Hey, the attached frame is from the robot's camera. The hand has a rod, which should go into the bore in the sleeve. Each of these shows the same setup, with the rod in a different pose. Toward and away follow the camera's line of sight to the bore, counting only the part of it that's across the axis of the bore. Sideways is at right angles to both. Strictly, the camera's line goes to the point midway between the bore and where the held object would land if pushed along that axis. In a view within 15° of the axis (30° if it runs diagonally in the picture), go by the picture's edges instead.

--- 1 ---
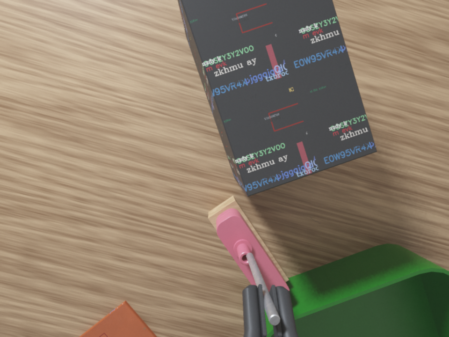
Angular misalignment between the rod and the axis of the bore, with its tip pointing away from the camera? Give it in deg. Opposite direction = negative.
+1
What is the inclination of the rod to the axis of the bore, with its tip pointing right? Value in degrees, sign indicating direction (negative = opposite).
-1
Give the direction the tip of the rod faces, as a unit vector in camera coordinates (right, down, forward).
[-0.04, -0.05, 1.00]

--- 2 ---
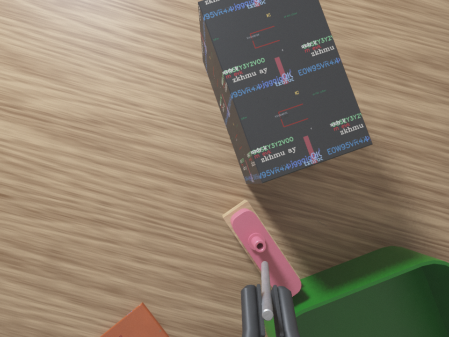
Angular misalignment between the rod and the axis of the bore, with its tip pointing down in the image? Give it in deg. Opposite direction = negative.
0
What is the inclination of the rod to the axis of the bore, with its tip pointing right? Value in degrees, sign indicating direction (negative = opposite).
+9
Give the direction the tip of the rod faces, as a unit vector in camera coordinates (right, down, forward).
[0.13, 0.05, 0.99]

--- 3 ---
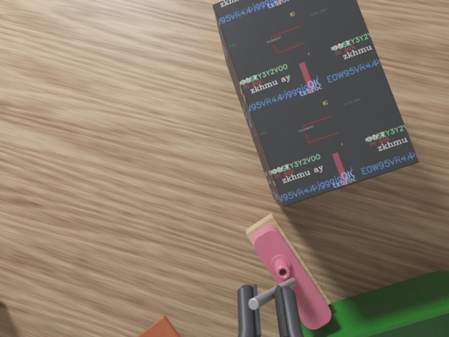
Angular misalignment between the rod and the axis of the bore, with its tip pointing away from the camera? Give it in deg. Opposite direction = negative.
+18
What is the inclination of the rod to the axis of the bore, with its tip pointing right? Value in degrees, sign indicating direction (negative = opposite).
+15
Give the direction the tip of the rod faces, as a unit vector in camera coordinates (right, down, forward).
[0.44, 0.21, 0.87]

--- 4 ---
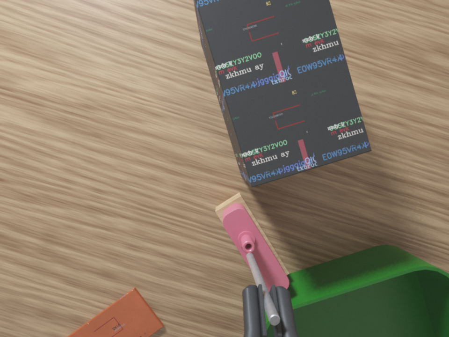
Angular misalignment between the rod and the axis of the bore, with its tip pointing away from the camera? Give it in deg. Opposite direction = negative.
-1
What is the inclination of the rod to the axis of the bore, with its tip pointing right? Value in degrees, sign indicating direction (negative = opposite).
-2
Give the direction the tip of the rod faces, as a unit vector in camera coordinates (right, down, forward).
[-0.04, -0.05, 1.00]

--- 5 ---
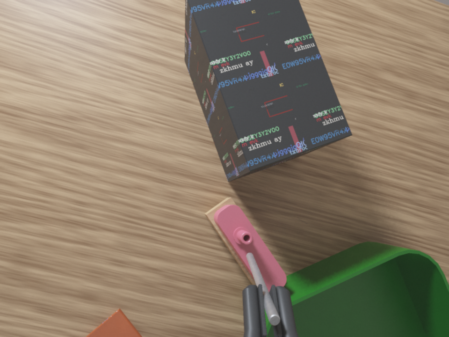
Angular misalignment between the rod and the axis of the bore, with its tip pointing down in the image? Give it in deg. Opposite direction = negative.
-10
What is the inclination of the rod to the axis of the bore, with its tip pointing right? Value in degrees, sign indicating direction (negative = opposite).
+5
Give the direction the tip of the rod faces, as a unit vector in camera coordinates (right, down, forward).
[-0.04, -0.05, 1.00]

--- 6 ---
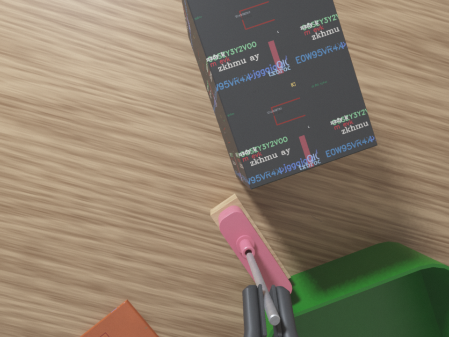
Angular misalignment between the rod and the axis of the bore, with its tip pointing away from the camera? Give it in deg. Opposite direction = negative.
0
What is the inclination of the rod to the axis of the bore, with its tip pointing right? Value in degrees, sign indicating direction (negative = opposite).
0
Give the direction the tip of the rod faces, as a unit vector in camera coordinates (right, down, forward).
[-0.04, -0.05, 1.00]

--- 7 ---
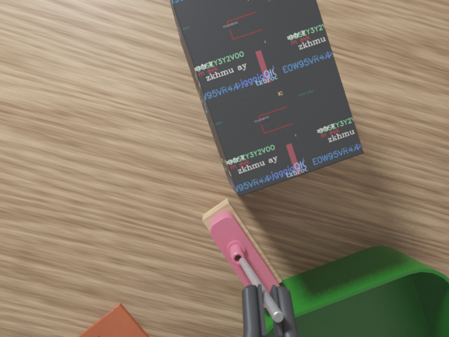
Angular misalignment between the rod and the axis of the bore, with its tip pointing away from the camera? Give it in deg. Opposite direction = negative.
+2
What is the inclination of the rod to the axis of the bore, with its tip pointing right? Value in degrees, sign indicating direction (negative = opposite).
-6
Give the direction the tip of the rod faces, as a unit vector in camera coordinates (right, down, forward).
[-0.13, 0.01, 0.99]
